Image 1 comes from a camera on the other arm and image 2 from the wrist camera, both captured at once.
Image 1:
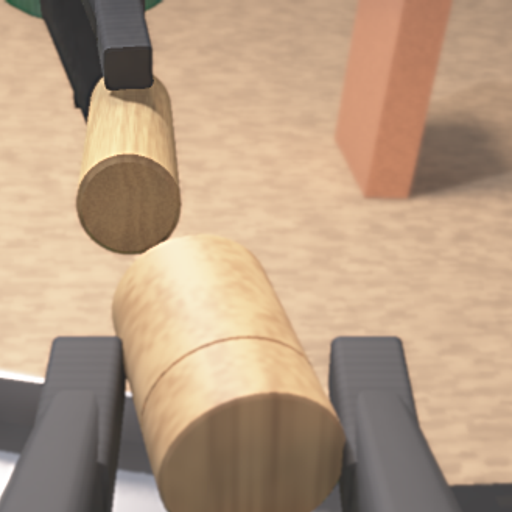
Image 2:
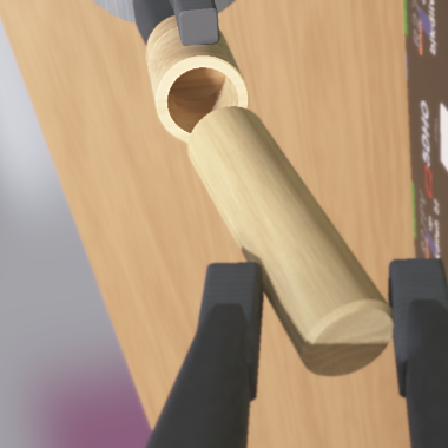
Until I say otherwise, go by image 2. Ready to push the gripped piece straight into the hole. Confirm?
Not yet. Swing the gripped piece's tail end 8 deg left and 11 deg towards the camera, pivoting on its tip. Move the gripped piece 2.0 mm left and 3.3 mm away from the camera. Then slide it straight in.
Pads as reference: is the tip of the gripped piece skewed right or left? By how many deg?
23 deg left
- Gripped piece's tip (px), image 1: [128, 207]
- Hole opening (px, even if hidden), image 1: [191, 304]
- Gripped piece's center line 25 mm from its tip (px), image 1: [129, 161]
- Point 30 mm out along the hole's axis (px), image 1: [152, 201]
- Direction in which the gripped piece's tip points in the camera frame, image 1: [0.07, 0.48, -0.87]
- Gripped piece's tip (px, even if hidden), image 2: [225, 139]
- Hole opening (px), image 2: [203, 102]
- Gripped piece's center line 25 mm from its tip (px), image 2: [268, 208]
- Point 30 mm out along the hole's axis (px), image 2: [220, 154]
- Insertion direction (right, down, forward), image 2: [-0.24, -0.56, 0.79]
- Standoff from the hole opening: 31.0 mm
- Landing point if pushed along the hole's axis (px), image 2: [207, 87]
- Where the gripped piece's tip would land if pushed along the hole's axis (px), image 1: [165, 315]
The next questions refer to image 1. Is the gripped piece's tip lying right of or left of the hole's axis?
Left
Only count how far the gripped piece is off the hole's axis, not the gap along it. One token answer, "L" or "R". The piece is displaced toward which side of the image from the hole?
L
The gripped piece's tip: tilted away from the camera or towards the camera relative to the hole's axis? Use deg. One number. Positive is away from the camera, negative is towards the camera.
-12
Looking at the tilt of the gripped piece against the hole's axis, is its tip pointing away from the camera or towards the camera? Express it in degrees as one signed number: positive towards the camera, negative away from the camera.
12
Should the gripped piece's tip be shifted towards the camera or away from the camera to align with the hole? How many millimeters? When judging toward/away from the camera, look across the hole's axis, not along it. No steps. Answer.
0.3 mm towards
